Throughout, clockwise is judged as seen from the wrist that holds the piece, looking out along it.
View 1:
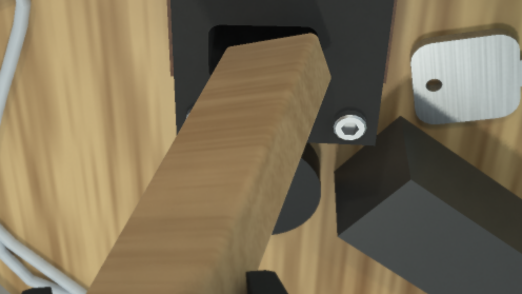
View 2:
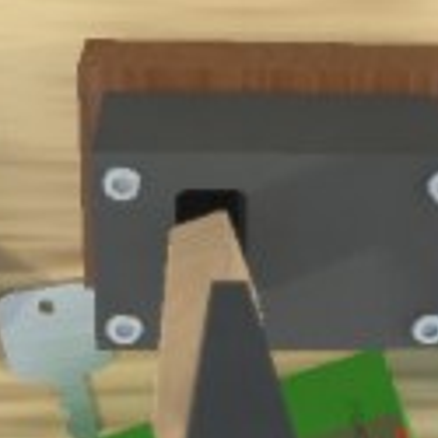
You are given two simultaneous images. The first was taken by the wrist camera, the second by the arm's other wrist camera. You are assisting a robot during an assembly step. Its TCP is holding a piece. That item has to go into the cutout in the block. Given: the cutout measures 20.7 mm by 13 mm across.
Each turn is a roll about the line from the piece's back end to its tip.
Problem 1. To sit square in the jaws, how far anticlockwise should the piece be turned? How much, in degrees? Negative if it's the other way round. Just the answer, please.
-20.5
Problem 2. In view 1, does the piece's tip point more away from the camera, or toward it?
Away
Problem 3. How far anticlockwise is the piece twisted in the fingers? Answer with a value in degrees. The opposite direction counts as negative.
20.5
